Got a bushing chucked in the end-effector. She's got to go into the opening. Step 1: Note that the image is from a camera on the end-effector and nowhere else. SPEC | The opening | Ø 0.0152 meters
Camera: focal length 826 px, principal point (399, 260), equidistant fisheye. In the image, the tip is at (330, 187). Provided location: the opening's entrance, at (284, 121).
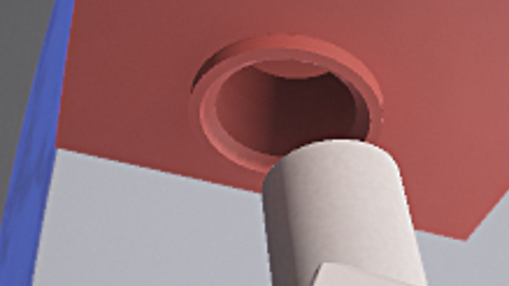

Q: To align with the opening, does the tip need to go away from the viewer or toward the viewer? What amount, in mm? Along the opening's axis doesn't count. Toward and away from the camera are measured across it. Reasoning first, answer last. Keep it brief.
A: Tip at (330, 187), opening at (284, 121)
Gap along the axis ≈ 6.2 mm
Pushed straight in, it lands at (332, 143)
Its miss has a component of 19.5 px away from the viewer
Scale that way ≈ 6.26 px/mm
Offset = 19.5 / 6.26 = 3.1 mm
Answer: toward, 3.1 mm

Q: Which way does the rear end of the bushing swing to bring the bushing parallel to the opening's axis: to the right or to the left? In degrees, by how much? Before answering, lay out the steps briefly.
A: Tip at (330, 187)
10 mm back along its center line: (345, 266)
If it were straight, that would be at (328, 267)
The difference has a component of 16.9 px to the right
At about 10.24 px/mm, that's 16.9 / 10.24 = 1.7 mm
Its rear end leans asin(1.7 / 10) = 10° that way, so its tip points to the left
Answer: left, 10°
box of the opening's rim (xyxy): [214, 68, 356, 167]
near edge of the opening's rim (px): (286, 69)
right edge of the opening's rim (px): (356, 125)
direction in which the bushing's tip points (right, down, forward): [-0.19, -0.82, 0.55]
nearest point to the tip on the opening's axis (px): (280, 165)
